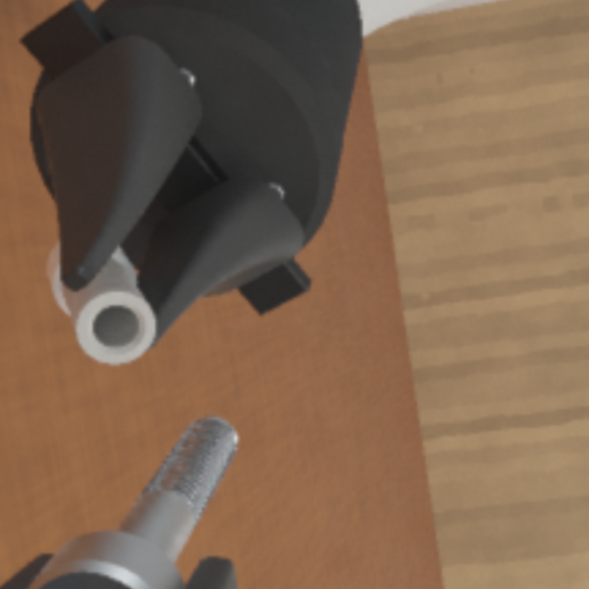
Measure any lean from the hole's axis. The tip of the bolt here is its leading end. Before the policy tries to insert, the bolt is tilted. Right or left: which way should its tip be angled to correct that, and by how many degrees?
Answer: Left, 24.7 degrees
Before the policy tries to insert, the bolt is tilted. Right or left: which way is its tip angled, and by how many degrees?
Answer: Right, 24.7 degrees
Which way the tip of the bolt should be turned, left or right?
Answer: It should be turned to the left.
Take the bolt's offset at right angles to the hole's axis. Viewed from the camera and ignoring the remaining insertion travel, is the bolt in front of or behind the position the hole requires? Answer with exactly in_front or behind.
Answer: behind
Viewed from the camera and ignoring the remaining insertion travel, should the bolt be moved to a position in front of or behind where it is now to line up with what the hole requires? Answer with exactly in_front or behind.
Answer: in_front
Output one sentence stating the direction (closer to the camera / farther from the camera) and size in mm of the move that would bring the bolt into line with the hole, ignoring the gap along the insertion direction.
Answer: Move it 6.2 mm closer to the camera.
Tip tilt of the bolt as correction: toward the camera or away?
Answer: As correction, the tip should be tilted 11.7° toward the camera.
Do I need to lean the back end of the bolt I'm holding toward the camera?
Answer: No.
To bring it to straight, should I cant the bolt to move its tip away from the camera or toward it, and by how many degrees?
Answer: Tip toward the camera, 11.7°
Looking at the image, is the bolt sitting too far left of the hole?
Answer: No
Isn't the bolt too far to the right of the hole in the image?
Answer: Yes
